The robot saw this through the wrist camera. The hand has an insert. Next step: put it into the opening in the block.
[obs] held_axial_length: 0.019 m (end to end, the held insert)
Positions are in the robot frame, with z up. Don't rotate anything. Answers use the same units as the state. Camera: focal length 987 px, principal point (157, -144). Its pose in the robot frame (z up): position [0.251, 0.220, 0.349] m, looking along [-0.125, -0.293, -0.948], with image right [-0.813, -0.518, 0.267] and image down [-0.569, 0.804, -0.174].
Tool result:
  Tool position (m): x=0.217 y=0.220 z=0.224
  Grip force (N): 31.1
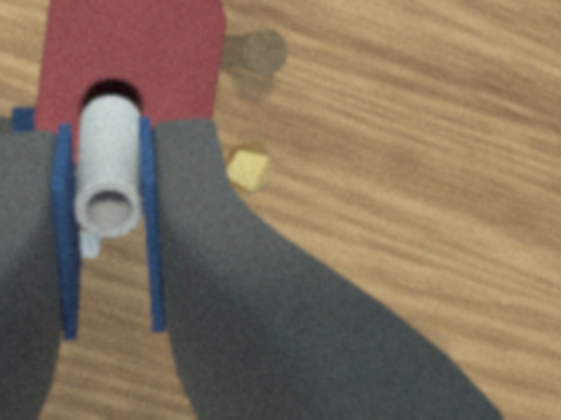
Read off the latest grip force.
31.1 N

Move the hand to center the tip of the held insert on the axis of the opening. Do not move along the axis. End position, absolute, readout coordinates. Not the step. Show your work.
Now at x=0.217 y=0.220 z=0.224
Move by x=-0.002 y=0.002 z=-0.001
x: 0.217 - 0.002 = 0.215
y: 0.220 + 0.002 = 0.222
z: 0.224 - 0.001 = 0.223
Final answer: x=0.215 y=0.222 z=0.223

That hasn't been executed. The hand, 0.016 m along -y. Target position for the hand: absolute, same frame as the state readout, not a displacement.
x=0.217 y=0.204 z=0.224
